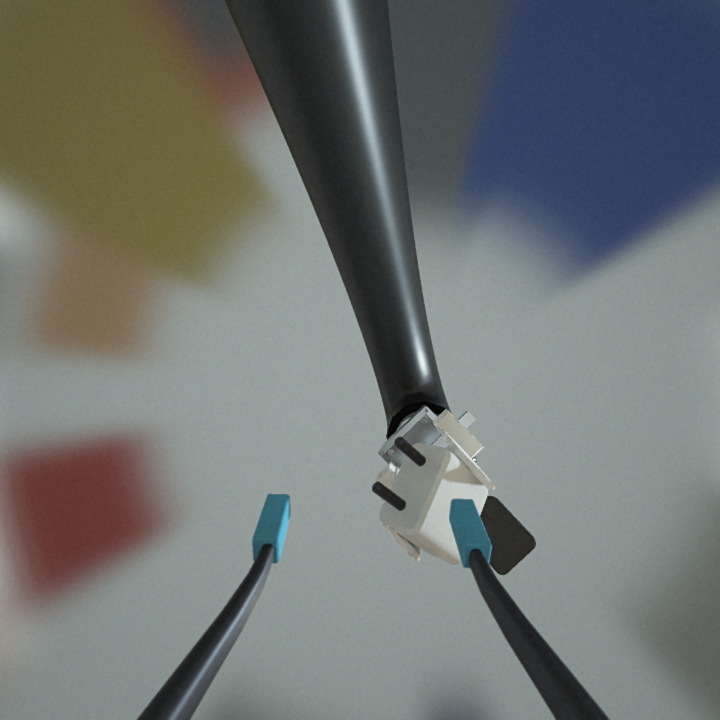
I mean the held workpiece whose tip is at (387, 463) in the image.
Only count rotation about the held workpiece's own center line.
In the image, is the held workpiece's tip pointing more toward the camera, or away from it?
toward

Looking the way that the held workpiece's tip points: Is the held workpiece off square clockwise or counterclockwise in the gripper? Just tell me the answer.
clockwise

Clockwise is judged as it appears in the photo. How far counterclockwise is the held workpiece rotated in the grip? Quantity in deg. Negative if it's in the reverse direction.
+29

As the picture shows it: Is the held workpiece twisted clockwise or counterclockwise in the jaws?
counterclockwise
